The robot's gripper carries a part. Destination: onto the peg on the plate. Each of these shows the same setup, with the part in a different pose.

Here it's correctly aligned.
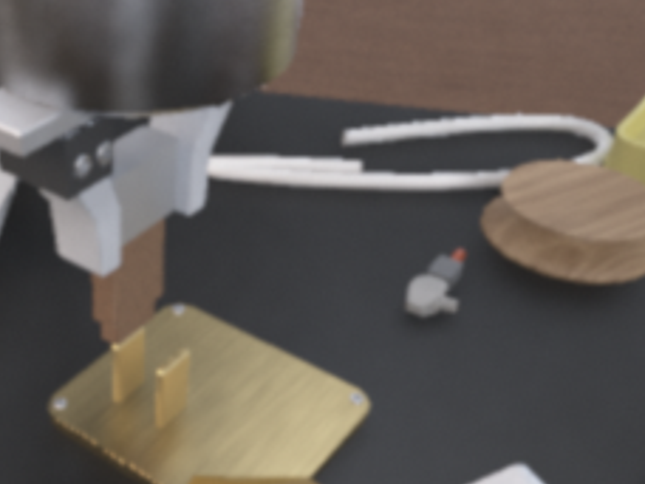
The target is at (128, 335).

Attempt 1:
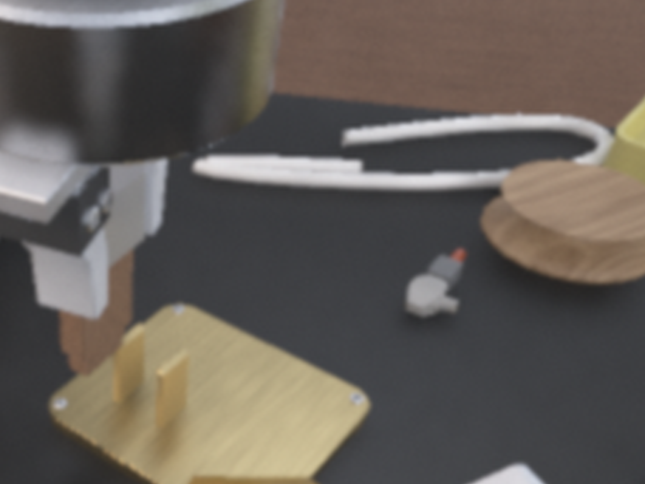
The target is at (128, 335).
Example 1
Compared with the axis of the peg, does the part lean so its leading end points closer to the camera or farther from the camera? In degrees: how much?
2.7° farther
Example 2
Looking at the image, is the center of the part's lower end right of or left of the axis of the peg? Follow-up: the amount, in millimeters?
10.5 mm left
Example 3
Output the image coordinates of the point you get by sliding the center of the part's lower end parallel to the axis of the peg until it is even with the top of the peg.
(97, 361)
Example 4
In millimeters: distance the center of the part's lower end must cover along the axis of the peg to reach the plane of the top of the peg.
2.5 mm

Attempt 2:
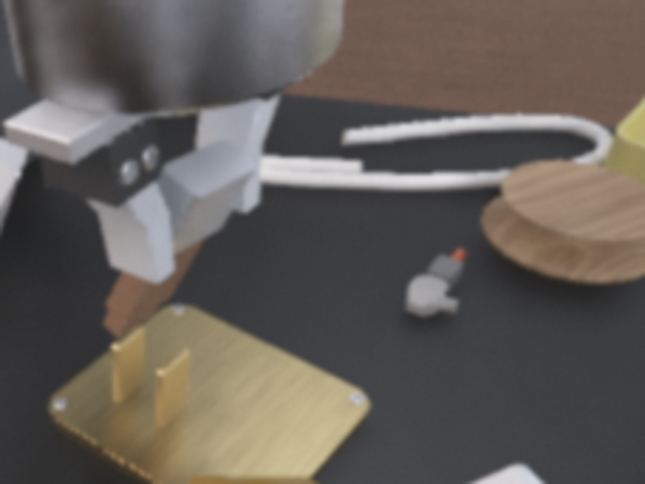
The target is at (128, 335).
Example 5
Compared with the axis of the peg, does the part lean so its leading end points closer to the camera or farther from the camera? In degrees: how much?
6.3° farther
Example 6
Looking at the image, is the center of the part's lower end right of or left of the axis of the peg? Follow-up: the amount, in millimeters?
0.0 mm
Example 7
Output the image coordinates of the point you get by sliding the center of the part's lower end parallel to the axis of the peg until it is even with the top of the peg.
(128, 335)
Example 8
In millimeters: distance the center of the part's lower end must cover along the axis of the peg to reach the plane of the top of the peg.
6.8 mm

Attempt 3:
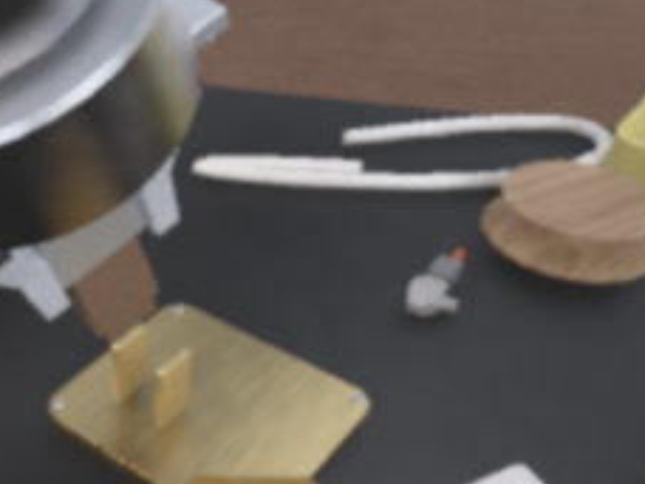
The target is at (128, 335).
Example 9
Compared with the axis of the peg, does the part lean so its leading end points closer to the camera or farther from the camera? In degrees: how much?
17.7° farther
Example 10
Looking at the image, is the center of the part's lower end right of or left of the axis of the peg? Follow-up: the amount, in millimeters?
0.1 mm right
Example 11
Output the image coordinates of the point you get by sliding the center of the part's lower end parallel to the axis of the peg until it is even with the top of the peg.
(128, 334)
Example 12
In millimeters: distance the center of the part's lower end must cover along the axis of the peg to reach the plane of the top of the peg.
6.5 mm

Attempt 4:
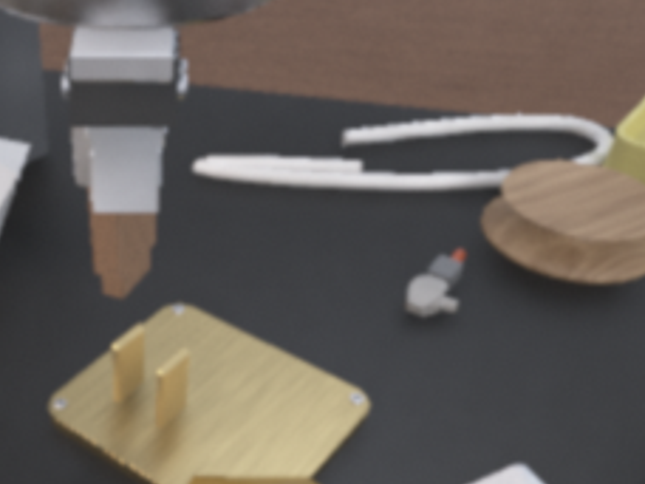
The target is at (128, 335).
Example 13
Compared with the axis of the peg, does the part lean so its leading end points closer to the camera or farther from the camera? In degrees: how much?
1.5° closer
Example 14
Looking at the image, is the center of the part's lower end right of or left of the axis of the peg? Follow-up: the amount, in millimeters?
0.3 mm left
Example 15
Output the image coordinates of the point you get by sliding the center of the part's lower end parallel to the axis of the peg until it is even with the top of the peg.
(127, 331)
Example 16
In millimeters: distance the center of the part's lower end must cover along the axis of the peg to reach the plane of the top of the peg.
21.9 mm

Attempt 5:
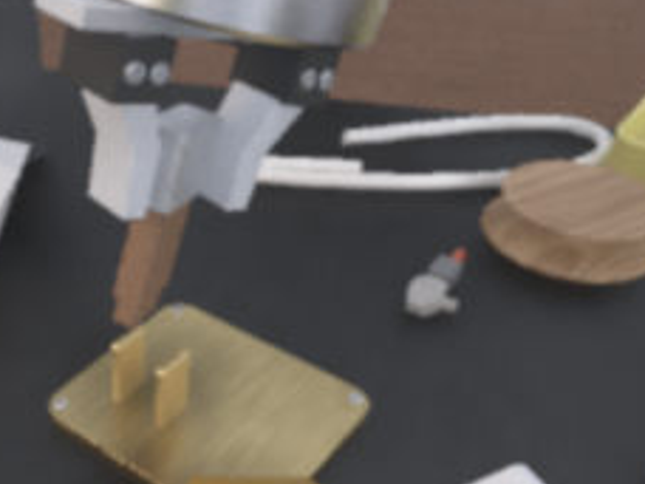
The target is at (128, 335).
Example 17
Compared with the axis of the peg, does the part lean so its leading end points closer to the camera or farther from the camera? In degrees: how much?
11.4° closer
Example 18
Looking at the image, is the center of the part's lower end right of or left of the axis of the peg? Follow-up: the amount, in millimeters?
2.1 mm right
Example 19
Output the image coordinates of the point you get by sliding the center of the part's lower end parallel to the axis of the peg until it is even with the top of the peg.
(134, 339)
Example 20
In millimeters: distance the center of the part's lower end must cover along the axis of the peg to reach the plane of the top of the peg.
11.2 mm

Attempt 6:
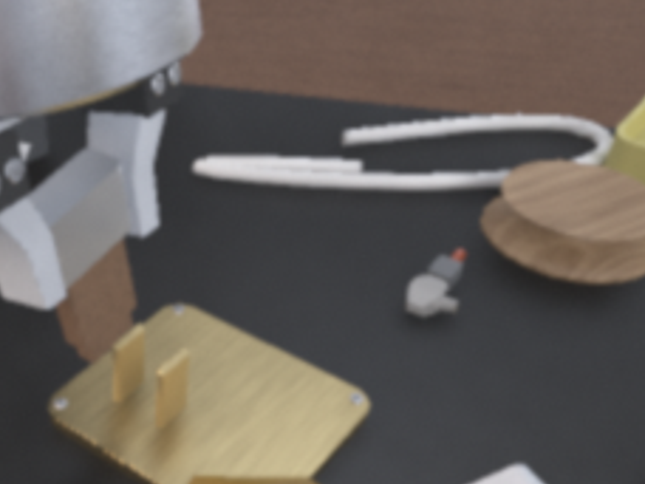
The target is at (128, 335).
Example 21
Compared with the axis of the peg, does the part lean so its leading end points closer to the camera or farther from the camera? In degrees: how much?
8.7° farther
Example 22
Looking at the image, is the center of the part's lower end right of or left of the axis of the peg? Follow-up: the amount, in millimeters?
7.4 mm left
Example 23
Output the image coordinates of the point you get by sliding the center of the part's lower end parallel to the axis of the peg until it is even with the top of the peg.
(106, 351)
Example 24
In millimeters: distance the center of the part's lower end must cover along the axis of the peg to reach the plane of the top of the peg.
4.6 mm

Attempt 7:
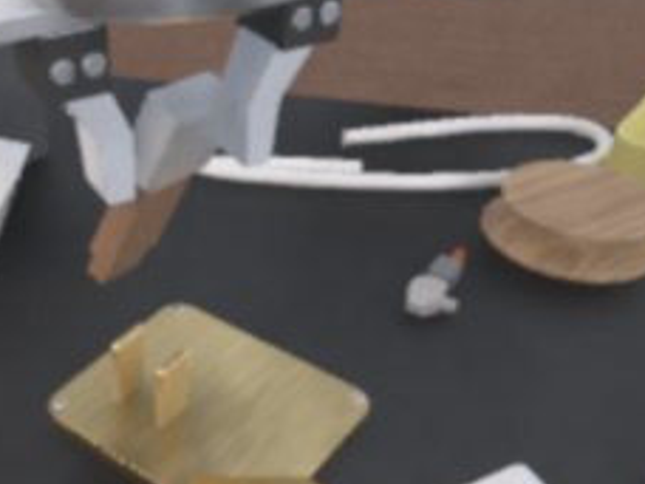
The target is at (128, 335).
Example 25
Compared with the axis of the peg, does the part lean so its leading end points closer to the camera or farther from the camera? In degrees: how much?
5.4° farther
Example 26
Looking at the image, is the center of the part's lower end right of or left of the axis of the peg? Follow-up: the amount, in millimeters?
4.8 mm left
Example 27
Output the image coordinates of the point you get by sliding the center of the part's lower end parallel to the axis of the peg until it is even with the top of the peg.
(114, 326)
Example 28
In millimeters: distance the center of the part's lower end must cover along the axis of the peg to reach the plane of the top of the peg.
25.1 mm
